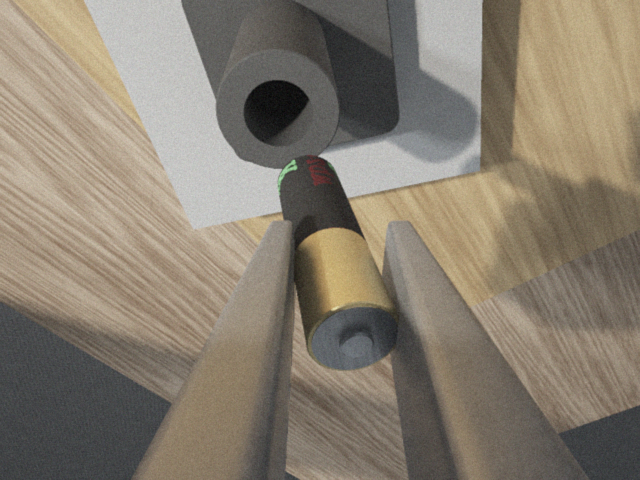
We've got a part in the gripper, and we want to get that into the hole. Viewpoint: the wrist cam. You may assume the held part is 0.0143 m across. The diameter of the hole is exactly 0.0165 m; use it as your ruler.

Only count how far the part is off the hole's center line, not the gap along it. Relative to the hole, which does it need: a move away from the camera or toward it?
toward
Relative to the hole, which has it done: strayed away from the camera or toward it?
away
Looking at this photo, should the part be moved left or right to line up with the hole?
It should be moved left.
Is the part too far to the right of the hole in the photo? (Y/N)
Y
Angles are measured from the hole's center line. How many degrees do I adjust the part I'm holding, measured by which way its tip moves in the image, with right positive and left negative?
6°
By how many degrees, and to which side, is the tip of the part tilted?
6° to the left
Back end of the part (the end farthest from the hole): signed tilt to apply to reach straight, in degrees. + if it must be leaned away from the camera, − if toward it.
3°
